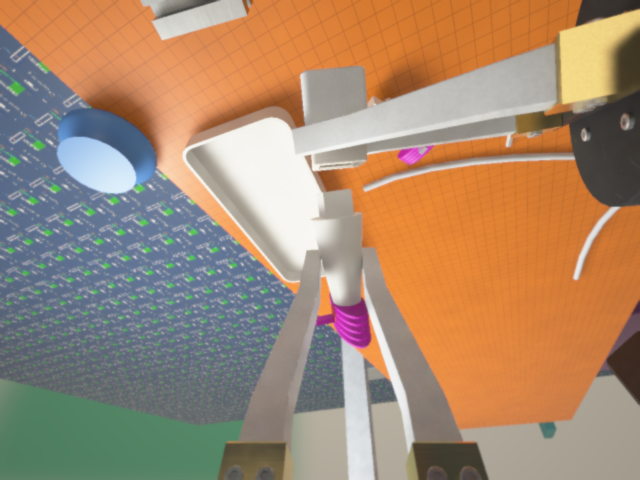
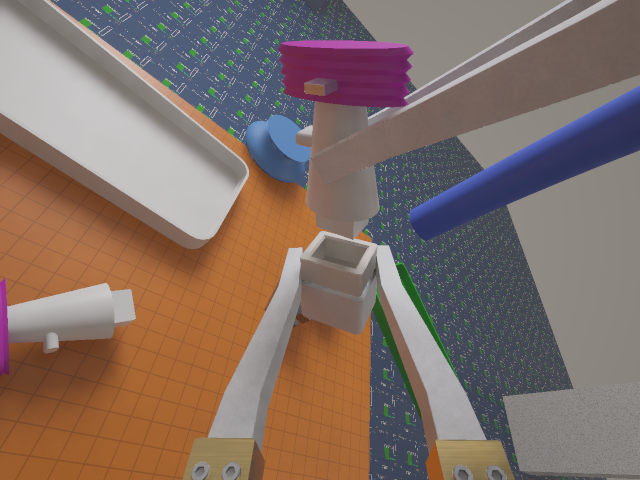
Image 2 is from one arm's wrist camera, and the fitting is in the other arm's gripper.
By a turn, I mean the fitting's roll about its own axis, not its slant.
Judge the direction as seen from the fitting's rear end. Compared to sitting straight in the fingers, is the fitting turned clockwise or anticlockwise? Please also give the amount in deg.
clockwise, 13°
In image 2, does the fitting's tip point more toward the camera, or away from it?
away
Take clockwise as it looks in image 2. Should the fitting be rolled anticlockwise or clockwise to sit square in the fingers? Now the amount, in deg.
anticlockwise, 13°
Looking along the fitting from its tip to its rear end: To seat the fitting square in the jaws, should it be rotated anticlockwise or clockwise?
clockwise
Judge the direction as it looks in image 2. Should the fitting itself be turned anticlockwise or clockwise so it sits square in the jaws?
anticlockwise
